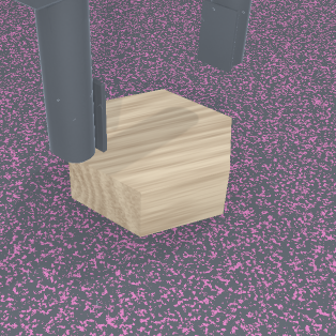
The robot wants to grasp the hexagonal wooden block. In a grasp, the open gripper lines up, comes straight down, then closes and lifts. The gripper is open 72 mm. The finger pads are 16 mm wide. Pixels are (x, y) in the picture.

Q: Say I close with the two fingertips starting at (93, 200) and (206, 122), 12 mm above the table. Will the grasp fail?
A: No
